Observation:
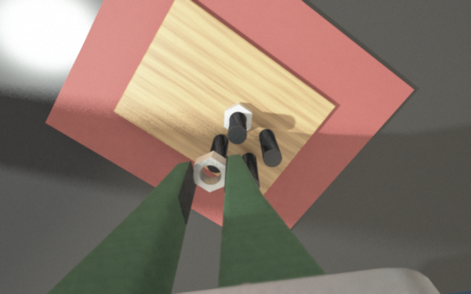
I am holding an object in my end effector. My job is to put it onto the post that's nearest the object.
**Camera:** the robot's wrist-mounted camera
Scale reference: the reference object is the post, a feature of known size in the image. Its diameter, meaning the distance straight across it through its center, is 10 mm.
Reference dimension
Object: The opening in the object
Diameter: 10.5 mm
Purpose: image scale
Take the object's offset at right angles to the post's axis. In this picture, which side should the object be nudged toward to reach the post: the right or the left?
It should be nudged toward the right.
